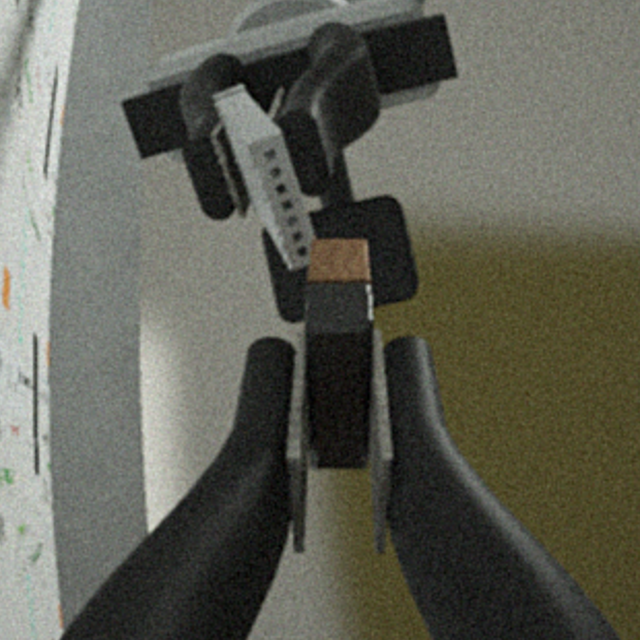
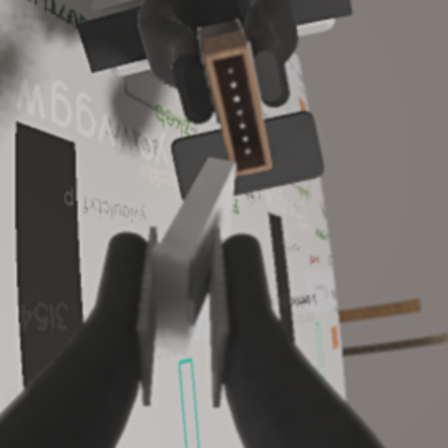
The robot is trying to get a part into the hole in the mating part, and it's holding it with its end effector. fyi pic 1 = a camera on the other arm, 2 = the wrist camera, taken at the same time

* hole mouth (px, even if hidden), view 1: (339, 312)
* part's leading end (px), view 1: (286, 205)
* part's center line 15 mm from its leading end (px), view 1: (264, 173)
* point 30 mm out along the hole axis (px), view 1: (338, 233)
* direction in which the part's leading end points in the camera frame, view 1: [0.33, 0.43, -0.84]
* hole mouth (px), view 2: (240, 115)
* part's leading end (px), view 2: (219, 206)
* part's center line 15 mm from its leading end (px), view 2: (197, 253)
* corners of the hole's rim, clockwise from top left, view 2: (211, 60), (243, 53), (266, 165), (237, 172)
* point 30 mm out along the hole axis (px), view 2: (258, 195)
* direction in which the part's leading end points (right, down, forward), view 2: [0.35, -0.52, 0.78]
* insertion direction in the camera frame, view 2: [0.03, -0.47, 0.88]
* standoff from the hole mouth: 3.3 mm
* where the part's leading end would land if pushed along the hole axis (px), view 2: (218, 198)
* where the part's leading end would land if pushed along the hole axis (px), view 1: (285, 213)
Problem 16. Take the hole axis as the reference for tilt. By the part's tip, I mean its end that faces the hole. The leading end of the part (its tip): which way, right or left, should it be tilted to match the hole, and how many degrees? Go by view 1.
Left, 20°
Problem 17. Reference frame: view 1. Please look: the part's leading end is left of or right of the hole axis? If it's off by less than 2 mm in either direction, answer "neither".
left
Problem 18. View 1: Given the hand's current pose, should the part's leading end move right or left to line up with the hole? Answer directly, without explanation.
right
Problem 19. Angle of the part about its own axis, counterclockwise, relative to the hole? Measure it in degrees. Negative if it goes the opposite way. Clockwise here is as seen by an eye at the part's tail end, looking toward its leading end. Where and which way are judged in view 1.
-15
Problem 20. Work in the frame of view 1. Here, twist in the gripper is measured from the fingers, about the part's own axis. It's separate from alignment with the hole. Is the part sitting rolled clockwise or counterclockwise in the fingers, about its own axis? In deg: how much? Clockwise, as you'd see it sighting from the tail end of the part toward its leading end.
0°
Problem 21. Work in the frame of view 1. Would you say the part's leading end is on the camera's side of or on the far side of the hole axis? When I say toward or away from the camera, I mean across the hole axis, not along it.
camera's side
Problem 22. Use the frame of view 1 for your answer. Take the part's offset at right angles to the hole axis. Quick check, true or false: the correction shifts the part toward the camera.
False
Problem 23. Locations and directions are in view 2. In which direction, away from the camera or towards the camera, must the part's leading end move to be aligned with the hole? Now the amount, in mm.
18.3 mm towards
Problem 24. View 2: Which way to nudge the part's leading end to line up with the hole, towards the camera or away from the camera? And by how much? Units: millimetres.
18.3 mm towards
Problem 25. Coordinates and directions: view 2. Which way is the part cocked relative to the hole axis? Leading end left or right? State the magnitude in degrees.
19° right
